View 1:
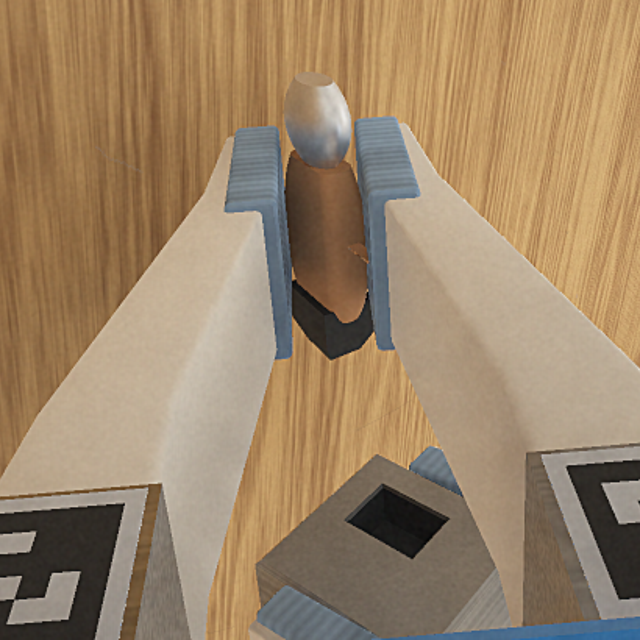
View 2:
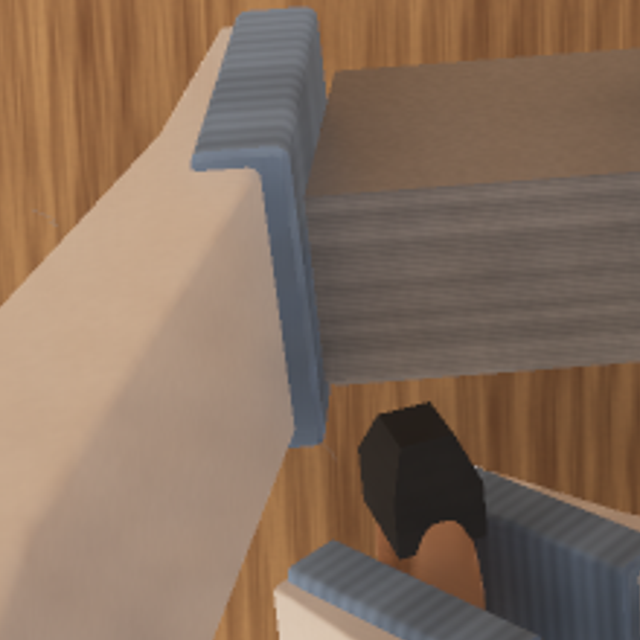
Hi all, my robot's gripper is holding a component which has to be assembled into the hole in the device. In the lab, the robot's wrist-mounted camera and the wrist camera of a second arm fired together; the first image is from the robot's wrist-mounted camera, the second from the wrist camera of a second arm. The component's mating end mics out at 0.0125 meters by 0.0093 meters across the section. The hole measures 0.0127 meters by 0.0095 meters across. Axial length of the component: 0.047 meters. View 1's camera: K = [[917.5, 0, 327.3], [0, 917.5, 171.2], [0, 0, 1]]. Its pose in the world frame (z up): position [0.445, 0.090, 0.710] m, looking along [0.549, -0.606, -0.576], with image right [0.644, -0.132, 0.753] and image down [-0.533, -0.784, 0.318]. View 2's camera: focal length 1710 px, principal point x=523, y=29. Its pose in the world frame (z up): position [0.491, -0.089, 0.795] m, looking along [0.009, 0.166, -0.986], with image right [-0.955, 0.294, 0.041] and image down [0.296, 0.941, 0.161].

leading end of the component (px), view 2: x=415, y=424
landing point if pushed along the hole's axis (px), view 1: x=343, y=452
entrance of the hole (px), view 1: x=396, y=519
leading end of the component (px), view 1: x=333, y=343
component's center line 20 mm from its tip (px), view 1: x=325, y=238
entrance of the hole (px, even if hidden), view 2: x=469, y=279
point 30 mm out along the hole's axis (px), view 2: x=494, y=578
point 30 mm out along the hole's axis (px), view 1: x=387, y=364
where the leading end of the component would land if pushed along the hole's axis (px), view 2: x=394, y=211

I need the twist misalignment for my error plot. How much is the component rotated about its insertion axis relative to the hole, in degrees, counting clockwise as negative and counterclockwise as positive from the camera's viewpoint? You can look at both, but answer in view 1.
-20°

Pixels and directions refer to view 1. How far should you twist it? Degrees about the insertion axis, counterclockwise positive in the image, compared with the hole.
+20

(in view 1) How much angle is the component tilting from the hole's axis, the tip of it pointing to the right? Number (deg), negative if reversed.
0
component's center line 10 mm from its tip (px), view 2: x=423, y=512

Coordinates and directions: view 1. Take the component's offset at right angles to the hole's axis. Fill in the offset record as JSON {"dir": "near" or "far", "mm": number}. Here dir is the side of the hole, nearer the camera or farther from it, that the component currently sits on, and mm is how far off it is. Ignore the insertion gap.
{"dir": "far", "mm": 16.6}

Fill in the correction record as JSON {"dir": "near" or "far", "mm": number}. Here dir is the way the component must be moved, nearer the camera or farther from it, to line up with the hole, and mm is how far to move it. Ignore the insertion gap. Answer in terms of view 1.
{"dir": "near", "mm": 16.6}

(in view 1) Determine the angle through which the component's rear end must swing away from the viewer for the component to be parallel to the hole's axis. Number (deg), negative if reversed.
0
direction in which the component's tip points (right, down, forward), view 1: [0.07, 0.91, 0.40]

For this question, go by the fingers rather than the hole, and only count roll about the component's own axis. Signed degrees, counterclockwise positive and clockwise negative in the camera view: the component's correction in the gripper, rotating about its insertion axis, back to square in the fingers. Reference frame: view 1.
-28°

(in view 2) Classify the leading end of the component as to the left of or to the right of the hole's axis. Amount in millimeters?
6.2 mm left

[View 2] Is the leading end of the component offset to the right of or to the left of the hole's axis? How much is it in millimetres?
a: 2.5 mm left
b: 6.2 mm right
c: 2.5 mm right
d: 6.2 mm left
d
